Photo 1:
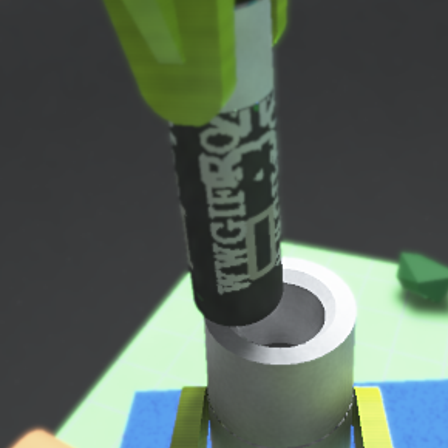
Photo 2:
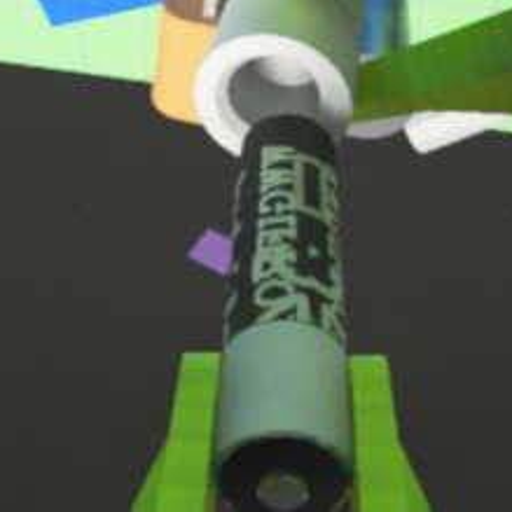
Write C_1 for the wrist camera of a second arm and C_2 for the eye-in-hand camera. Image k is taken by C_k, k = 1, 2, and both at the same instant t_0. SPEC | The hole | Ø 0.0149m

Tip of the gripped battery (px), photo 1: (238, 290)
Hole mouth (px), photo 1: (279, 304)
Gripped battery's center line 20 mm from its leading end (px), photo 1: (228, 188)
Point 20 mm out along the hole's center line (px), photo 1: (278, 194)
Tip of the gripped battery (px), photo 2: (287, 150)
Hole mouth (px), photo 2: (272, 103)
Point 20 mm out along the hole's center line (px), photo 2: (245, 196)
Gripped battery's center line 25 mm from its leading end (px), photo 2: (285, 282)
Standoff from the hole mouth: 3.5 mm
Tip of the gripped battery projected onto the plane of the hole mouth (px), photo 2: (291, 135)
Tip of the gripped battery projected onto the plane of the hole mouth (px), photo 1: (238, 308)

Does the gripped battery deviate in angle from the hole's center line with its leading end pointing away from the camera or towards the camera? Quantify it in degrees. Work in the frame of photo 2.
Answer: Away, 2.7 degrees

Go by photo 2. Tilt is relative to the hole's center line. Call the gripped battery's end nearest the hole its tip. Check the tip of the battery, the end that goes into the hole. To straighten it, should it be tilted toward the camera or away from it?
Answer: Toward the camera

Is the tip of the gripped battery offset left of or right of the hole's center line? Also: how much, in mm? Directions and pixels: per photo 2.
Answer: Right, 4.1 mm

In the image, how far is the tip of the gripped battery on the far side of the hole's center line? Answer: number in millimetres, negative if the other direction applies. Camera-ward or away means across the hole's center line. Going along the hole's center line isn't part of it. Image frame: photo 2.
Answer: 5.1

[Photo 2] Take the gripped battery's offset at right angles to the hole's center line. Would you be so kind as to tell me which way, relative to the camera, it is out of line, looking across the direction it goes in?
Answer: Away from the camera

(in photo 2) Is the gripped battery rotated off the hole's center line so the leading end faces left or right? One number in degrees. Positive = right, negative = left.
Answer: -8.1

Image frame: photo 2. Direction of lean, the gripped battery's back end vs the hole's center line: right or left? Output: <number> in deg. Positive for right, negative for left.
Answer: 8.1
